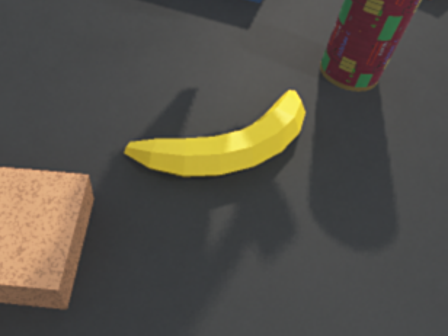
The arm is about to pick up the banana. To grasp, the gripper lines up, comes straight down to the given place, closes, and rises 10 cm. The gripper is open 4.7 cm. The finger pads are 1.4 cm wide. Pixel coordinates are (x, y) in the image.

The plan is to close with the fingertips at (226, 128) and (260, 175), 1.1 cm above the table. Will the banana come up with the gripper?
Yes
